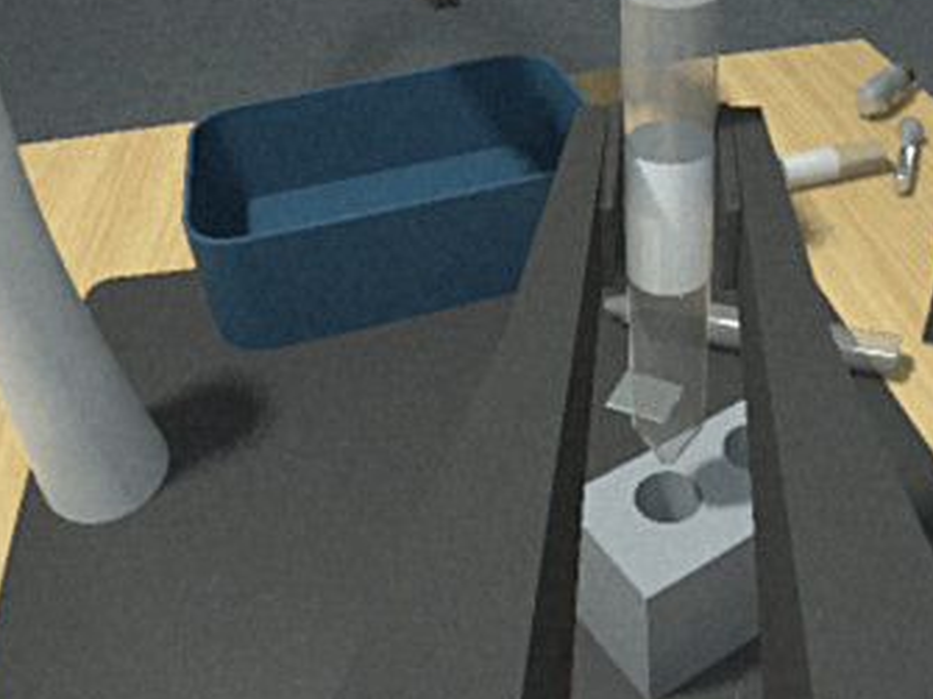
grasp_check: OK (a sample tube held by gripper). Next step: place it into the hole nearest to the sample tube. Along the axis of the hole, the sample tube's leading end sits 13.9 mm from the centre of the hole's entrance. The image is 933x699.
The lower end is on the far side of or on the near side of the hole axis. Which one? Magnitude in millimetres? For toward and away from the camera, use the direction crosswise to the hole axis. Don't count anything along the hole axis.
0 mm
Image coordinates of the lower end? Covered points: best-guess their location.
[668, 458]
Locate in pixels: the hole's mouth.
[668, 497]
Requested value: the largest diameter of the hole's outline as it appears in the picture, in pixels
69 px
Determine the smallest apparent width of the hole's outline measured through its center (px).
53 px
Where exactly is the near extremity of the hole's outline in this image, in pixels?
[667, 524]
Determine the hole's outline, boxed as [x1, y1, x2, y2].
[633, 471, 702, 524]
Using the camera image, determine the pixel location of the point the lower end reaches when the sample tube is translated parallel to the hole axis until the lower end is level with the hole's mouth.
[667, 497]
